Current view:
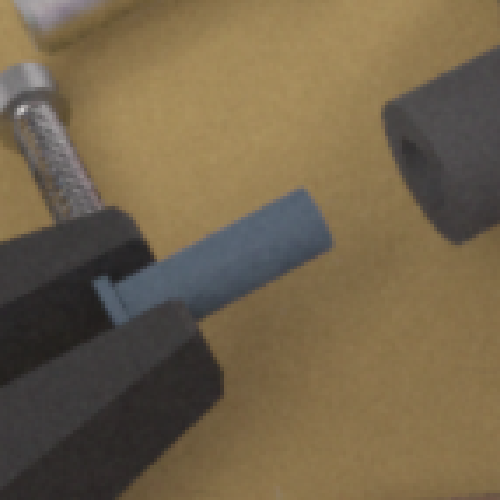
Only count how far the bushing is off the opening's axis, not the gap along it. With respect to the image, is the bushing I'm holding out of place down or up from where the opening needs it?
up
